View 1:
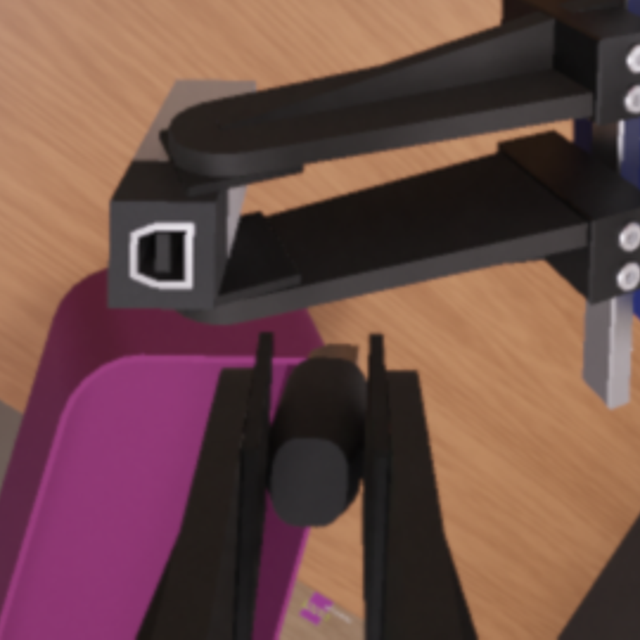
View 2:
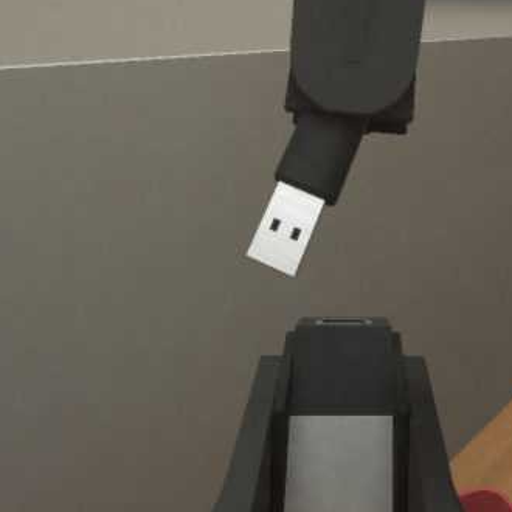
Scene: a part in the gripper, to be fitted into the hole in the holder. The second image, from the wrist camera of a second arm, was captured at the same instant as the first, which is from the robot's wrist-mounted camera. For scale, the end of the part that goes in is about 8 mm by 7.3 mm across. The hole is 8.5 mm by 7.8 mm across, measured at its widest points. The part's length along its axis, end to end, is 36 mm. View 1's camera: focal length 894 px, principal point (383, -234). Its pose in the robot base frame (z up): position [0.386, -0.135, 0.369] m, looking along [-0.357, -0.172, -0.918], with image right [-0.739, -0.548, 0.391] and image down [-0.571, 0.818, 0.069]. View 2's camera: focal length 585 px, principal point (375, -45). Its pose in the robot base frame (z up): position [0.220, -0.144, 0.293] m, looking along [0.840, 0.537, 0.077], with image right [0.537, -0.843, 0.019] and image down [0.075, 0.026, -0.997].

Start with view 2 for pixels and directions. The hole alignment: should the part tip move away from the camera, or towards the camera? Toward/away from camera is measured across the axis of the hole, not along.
away
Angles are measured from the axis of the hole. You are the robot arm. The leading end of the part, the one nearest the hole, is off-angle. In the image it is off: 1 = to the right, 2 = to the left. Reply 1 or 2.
2
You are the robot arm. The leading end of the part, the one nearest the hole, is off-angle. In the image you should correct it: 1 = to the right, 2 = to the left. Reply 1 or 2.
1
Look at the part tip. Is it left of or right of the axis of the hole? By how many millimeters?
left, 13 mm
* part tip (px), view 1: (333, 373)
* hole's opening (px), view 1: (161, 255)
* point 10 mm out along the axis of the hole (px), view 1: (145, 296)
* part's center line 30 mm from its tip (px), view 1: (314, 460)
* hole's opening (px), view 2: (343, 321)
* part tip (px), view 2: (271, 268)
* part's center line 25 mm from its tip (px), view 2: (334, 120)
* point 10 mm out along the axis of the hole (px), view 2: (345, 263)
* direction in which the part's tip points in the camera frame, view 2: [-0.36, 0.80, -0.47]
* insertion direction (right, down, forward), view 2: [-0.01, 0.89, -0.45]
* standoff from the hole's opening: 10 mm
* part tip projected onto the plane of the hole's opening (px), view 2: (266, 340)
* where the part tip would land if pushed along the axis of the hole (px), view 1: (336, 329)
